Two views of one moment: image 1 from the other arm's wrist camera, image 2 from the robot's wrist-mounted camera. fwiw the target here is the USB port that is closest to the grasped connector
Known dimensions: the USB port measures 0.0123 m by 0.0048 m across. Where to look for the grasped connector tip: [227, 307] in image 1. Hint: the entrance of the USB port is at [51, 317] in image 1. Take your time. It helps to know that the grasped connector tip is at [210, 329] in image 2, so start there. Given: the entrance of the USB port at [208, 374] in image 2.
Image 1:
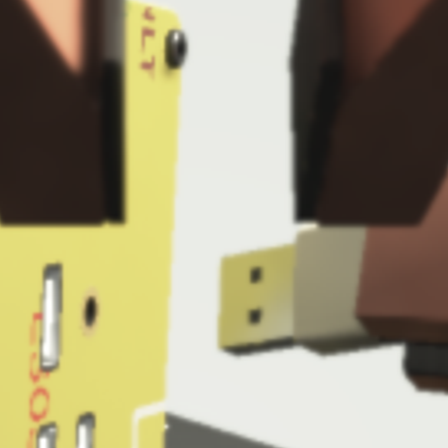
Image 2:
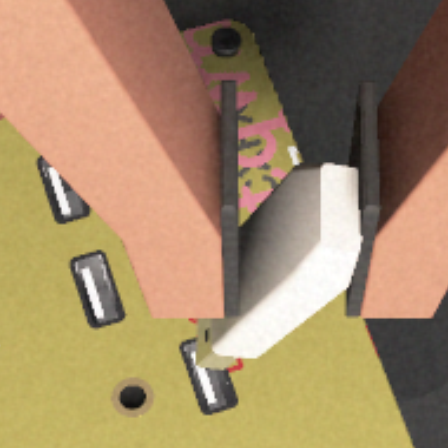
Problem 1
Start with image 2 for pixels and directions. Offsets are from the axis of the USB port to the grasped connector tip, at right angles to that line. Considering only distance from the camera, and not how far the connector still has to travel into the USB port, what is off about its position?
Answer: It is too close to the camera
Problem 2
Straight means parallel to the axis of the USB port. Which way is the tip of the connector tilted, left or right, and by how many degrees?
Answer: Left, 18 degrees
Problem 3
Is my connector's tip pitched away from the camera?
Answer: Yes.
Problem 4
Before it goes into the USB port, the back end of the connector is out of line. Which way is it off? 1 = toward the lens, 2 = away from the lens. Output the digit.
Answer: 1
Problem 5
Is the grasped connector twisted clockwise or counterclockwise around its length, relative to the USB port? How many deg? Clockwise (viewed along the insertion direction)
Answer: Clockwise, 18°
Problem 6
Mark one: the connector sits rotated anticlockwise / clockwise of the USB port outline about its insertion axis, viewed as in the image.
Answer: clockwise
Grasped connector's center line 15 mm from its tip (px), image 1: [330, 289]
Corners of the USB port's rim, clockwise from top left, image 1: [45, 270], [60, 269], [56, 363], [42, 366]
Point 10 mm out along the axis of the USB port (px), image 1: [123, 323]
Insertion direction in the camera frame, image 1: [-0.94, -0.11, 0.33]
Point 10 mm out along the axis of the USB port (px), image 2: [206, 349]
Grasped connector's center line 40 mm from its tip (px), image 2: [309, 237]
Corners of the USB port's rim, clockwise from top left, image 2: [183, 345], [211, 337], [233, 402], [206, 411]
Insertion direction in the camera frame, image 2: [-0.01, 0.28, 0.96]
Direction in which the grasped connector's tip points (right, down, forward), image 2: [-0.33, 0.14, 0.93]
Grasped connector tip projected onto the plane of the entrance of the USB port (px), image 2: [214, 390]
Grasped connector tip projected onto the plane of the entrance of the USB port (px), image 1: [51, 294]
